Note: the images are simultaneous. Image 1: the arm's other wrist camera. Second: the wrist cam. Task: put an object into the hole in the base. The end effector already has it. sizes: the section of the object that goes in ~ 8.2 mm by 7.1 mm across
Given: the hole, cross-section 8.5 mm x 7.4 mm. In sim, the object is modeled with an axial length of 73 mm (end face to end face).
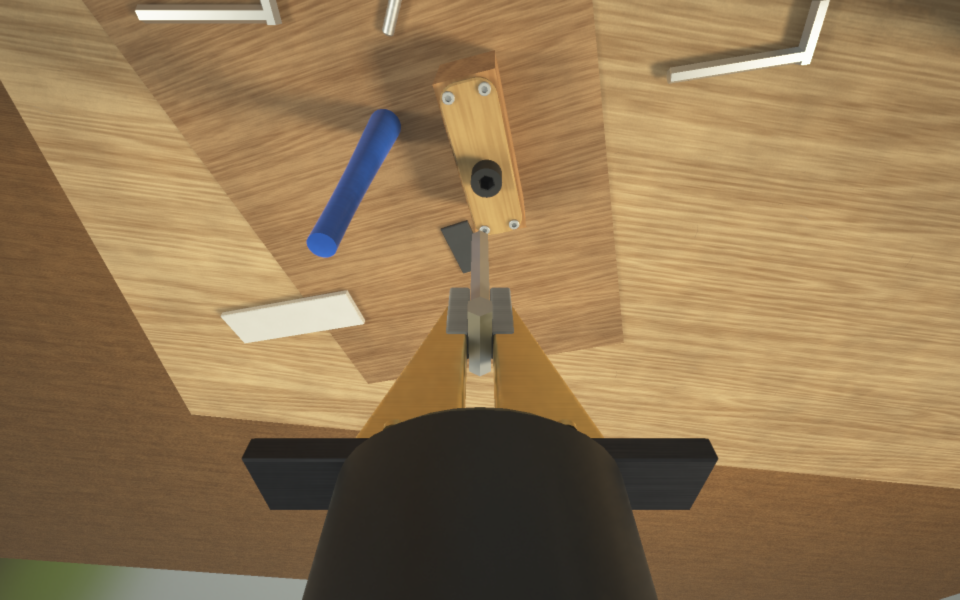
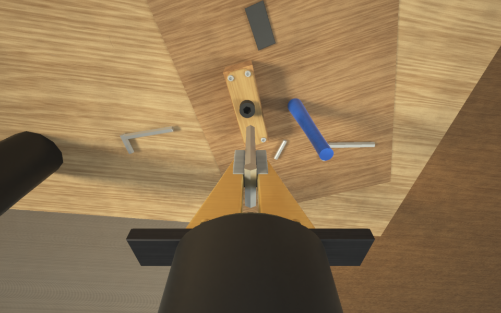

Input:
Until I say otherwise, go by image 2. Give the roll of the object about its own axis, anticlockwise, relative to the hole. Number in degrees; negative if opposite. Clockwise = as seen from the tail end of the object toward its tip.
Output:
-14
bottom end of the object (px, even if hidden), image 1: (479, 237)
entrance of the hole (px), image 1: (486, 183)
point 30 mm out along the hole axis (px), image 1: (485, 212)
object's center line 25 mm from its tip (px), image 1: (479, 273)
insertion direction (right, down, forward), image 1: [0.03, -0.67, 0.74]
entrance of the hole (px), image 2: (247, 110)
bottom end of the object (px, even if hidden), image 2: (250, 129)
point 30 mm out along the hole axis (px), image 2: (247, 121)
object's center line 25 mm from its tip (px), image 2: (250, 141)
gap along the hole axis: 50.3 mm
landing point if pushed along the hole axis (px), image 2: (249, 110)
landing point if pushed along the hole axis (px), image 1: (482, 184)
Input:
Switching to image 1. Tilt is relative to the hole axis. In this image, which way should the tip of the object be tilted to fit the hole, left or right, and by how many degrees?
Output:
Right, 2 degrees
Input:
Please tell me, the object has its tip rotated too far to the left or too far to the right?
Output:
Too far to the left.
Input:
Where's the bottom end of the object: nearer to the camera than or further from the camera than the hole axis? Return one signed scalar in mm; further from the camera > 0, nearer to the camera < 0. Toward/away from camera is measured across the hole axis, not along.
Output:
0.5
